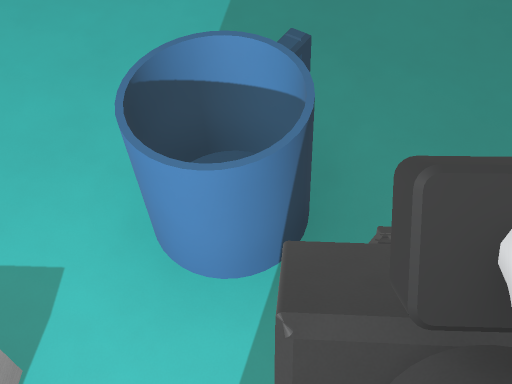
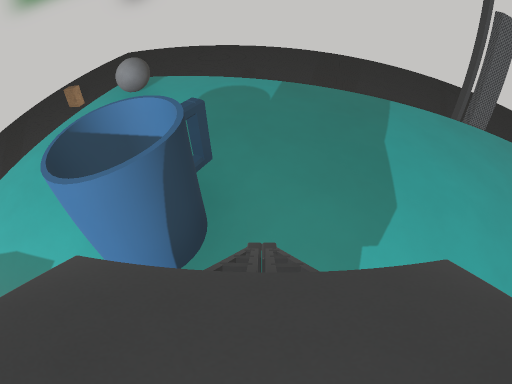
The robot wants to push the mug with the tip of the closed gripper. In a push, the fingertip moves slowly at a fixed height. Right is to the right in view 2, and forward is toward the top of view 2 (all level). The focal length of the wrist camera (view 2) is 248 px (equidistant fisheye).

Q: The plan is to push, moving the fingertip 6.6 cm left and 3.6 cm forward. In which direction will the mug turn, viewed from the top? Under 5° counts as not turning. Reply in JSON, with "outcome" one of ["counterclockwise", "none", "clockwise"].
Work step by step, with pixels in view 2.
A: The push goes from (261, 258) to (162, 209).
In view 2, it goes mostly left.
The center of mass is at (142, 189). Projected to the push's height, it's at (149, 206).
The push's line passes through the center of mass.
Pushing left, through the center of mass, slides it with almost no turn.
Answer: {"outcome": "none"}
